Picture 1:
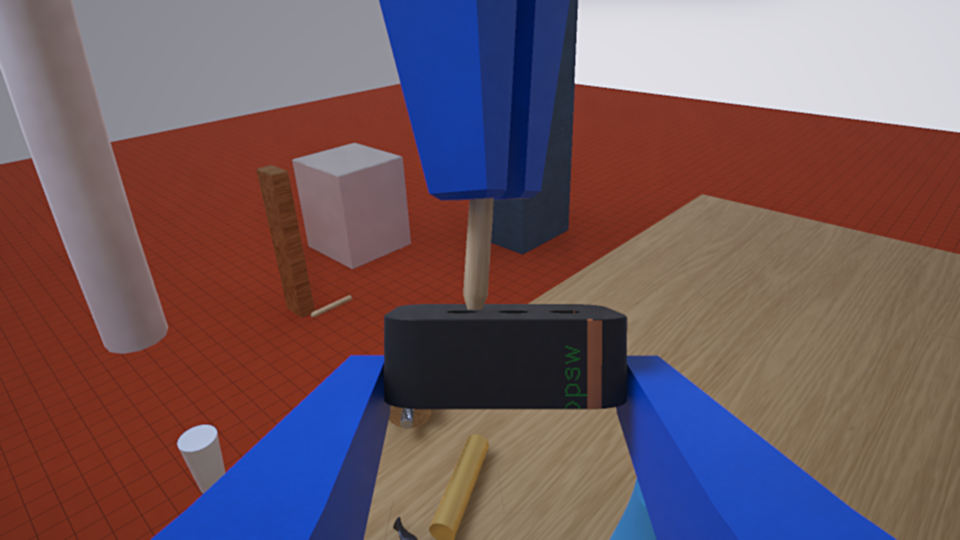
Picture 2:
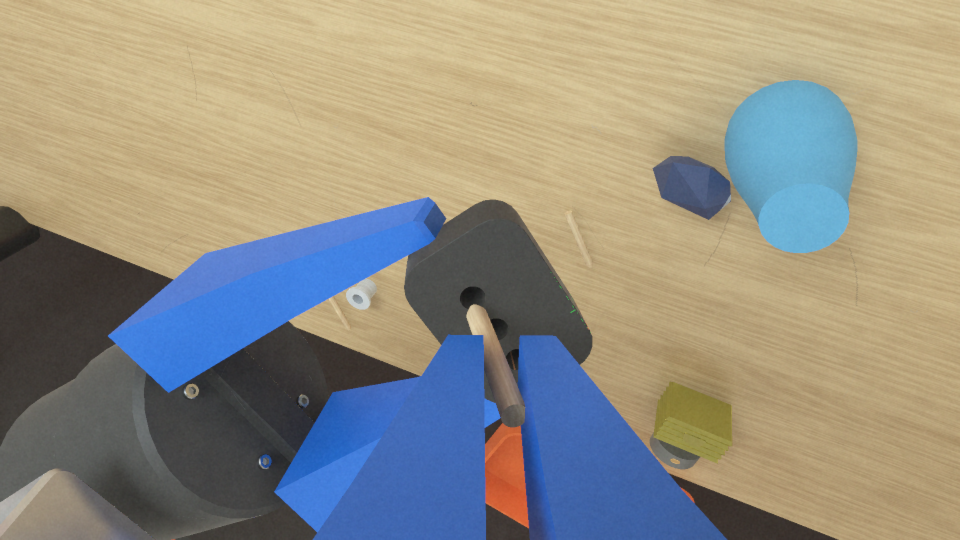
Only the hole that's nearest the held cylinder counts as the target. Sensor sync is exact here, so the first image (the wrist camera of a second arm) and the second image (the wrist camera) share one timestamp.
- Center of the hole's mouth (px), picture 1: [461, 311]
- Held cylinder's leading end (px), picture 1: [474, 309]
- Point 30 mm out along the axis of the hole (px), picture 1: [461, 161]
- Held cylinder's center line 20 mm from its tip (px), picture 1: [480, 209]
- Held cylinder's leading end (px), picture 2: [474, 309]
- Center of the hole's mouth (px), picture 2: [472, 298]
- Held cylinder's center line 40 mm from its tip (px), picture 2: [513, 412]
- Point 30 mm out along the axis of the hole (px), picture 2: [482, 366]
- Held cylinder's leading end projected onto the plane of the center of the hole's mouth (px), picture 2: [474, 308]
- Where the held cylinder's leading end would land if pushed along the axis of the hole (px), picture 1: [474, 312]
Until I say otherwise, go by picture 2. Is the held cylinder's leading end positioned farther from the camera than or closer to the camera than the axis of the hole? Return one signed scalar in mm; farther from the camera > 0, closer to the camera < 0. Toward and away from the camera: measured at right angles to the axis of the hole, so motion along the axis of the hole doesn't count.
+3
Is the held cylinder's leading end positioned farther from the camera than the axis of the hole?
Yes
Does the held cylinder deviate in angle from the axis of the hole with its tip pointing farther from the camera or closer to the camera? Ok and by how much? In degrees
Closer, 1°
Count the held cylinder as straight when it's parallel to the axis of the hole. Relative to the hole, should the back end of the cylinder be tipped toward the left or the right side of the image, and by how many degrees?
Toward the left side, 6 degrees
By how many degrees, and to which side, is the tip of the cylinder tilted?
6° to the left
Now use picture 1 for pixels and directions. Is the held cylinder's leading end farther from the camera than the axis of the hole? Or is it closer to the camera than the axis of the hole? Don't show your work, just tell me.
Closer
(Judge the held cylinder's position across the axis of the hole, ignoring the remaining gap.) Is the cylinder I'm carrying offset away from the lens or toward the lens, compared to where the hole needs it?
It's offset toward the lens.
